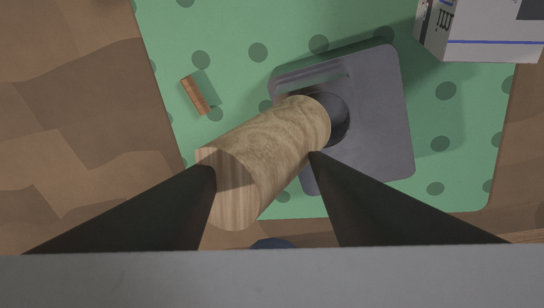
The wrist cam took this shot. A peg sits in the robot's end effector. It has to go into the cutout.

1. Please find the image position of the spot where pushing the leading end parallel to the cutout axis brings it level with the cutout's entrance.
(301, 118)
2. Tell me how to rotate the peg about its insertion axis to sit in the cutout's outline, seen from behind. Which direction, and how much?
Counterclockwise, 18 degrees
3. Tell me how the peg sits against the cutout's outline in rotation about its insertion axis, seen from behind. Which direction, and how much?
Clockwise, 18 degrees
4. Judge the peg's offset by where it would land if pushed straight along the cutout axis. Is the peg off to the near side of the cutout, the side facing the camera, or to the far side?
near
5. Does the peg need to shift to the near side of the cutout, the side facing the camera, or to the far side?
far
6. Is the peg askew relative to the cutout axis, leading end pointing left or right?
right
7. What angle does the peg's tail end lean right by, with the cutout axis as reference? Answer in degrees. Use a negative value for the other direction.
-20
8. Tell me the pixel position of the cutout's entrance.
(319, 121)
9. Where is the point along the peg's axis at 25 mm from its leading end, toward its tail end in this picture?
(283, 139)
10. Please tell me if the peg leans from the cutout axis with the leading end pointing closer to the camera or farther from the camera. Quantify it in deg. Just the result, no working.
6° farther
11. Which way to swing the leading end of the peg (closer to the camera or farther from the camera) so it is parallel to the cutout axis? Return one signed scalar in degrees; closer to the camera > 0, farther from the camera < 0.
6
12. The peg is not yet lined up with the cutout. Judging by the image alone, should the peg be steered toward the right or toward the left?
Toward the right
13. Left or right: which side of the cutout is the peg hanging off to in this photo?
left
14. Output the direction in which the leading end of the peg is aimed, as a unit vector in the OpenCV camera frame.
[0.45, -0.37, 0.81]
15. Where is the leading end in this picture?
(301, 125)
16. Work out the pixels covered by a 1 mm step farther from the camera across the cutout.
1.5
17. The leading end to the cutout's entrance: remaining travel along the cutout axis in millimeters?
10.5 mm
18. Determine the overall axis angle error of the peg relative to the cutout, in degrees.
21
